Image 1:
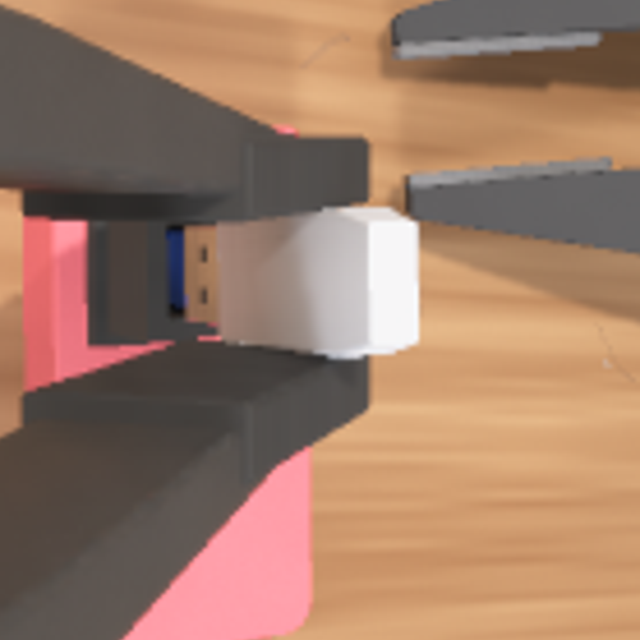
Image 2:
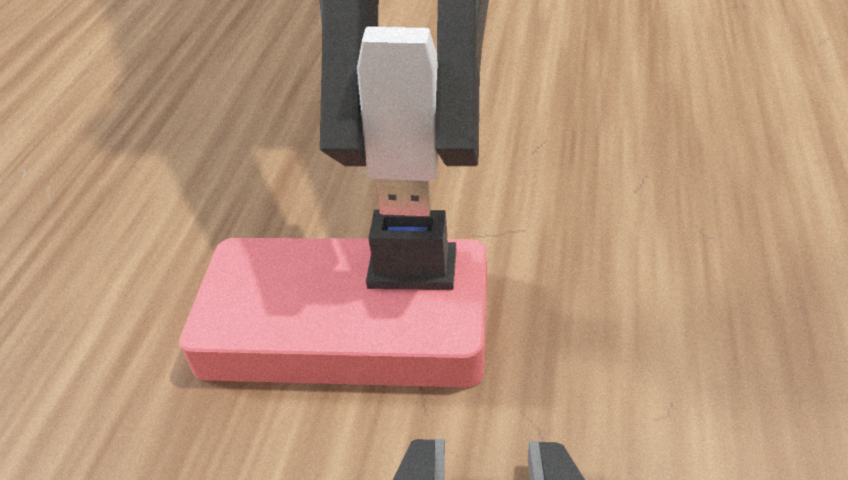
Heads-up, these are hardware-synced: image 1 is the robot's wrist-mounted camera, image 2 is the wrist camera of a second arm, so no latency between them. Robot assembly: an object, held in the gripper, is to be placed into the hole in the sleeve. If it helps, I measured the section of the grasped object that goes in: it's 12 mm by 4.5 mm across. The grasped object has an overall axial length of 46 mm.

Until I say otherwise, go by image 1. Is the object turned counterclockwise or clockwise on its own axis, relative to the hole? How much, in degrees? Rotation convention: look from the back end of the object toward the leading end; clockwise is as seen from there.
0 deg
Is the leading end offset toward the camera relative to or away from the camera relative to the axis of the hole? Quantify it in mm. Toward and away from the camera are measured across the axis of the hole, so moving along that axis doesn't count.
0.0 mm
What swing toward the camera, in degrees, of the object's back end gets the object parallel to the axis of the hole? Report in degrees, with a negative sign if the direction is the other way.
-1
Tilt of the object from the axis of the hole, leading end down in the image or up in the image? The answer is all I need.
Down
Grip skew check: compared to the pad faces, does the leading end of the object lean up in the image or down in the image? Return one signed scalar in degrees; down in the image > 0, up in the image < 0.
+3
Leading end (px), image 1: (200, 273)
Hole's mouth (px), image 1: (184, 270)
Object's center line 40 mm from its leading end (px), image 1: (362, 281)
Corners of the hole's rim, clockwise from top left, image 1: (166, 223), (201, 222), (201, 317), (167, 319)
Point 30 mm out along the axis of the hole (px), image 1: (297, 288)
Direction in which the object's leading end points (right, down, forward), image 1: [-0.50, 0.05, 0.87]
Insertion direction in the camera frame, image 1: [-0.50, 0.00, 0.86]
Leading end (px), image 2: (405, 209)
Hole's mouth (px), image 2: (407, 223)
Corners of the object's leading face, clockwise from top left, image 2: (382, 202), (431, 204), (429, 217), (379, 214)
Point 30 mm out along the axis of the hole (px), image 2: (395, 122)
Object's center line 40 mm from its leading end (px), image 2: (397, 62)
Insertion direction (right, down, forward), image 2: [0.07, 0.72, 0.69]
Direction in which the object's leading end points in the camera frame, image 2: [0.02, 0.72, 0.69]
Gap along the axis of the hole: 4.6 mm
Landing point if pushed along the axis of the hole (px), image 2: (407, 223)
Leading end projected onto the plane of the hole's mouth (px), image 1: (184, 270)
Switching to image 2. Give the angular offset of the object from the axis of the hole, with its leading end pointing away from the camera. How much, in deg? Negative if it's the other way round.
0
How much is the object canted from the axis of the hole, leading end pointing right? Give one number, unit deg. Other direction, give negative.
-3
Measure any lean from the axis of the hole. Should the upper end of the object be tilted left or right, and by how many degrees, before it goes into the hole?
Left, 3 degrees
